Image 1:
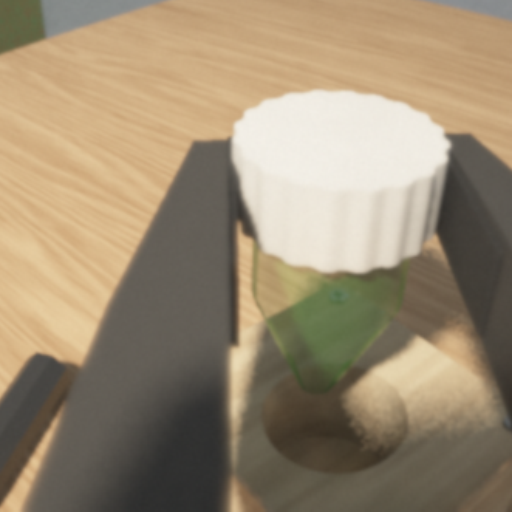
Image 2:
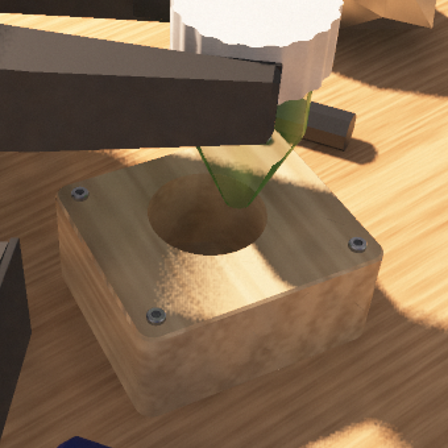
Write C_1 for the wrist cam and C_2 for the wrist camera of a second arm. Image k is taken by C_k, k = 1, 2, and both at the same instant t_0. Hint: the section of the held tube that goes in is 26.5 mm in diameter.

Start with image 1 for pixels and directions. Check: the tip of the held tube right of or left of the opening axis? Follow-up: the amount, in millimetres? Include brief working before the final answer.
Bottom at (316, 382), opening at (335, 415)
Gap along the axis ≈ 2.6 mm
Pushed straight in, it lands at (315, 391)
Its miss has a component of 23.0 px left
Scale that way ≈ 5.16 px/mm
Offset = 23.0 / 5.16 = 4.5 mm
Answer: 4.5 mm left

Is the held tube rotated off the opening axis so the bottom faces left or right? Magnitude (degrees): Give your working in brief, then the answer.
Bottom at (316, 382)
50 mm back along its center line: (340, 155)
If it were straight, that would be at (333, 154)
The difference has a component of 7.0 px right
At about 6.45 px/mm, that's 7.0 / 6.45 = 1.1 mm
Its upper end leans asin(1.1 / 50) = 1° that way, so its bottom points left
Answer: 1° left

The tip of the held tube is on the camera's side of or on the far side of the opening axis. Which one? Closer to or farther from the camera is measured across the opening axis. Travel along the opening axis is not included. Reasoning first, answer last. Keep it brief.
Image 1: bottom at (316, 382), opening at (335, 415)
Image 2: bottom at (237, 198), opening at (207, 212)
Let g be the gap along the axis, d the offset away from image 1's camera, and s the offset to the right in image 1
s ≈ -4.5 mm
In image 1 it looks 6.1 mm out along the axis: 0.66 g + 0.75 d + 0.02 s = 6.1
In image 2 it looks 3.7 mm out along the axis: 0.73 g - 0.18 d - 0.66 s = 3.7
Solving: g = 2.5 mm, d = 6.1 mm
Answer: Far side
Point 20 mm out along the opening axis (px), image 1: (345, 339)
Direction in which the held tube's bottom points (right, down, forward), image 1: [0.04, 0.89, 0.46]
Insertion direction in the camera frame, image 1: [0.06, 0.89, 0.45]
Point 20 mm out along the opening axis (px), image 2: (212, 146)
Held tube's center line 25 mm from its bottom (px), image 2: (245, 114)
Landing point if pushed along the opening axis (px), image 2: (237, 206)

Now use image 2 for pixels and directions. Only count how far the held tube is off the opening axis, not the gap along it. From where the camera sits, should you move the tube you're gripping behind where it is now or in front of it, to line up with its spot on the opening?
In front

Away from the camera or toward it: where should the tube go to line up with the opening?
Toward it
